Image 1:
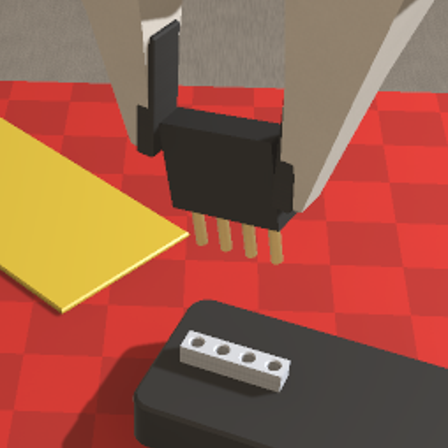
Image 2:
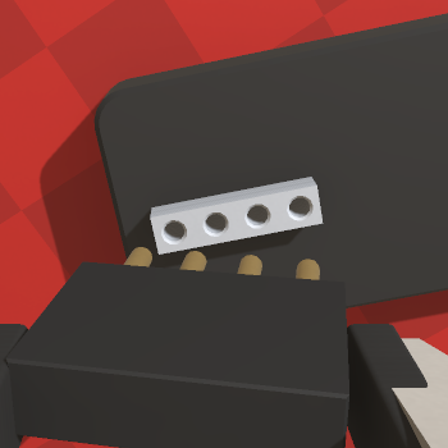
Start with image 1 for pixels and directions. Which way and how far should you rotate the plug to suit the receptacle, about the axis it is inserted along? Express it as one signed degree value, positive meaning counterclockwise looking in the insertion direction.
+11°

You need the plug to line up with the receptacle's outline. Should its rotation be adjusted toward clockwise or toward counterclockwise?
It should be adjusted toward counterclockwise.

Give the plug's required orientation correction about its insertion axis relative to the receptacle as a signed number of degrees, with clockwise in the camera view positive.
-11°

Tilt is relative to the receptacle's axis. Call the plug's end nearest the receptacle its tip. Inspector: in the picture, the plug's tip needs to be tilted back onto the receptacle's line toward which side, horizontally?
Left

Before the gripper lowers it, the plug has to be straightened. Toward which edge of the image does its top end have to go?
Right

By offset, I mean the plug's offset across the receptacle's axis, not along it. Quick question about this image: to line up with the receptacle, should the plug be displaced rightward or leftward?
It should be displaced rightward.

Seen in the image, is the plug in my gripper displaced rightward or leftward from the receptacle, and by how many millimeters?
Leftward, 2 mm

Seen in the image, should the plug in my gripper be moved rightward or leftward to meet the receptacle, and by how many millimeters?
Rightward, 2 mm

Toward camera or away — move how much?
6 mm toward the camera.

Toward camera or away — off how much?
6 mm away from the camera.

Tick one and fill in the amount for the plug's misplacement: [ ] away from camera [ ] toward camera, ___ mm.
Away from camera, 6 mm

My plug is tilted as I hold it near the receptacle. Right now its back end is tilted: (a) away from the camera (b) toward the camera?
a

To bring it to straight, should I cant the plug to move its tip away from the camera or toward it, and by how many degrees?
Tip away from the camera, 3°

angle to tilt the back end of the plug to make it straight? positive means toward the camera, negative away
+3°
